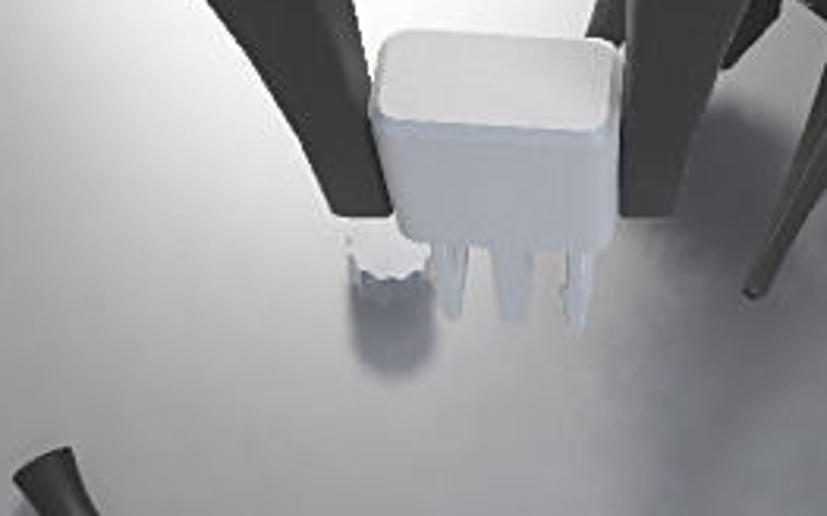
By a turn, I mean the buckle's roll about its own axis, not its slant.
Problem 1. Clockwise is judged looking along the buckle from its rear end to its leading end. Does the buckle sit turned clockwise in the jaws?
Yes
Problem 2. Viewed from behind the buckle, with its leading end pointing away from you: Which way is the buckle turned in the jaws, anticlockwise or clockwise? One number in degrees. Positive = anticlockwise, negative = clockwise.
-4
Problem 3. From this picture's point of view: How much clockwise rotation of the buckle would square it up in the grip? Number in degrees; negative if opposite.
-4
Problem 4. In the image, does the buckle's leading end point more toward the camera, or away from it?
Away
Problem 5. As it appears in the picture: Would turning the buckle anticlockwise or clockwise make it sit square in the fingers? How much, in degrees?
4 degrees anticlockwise
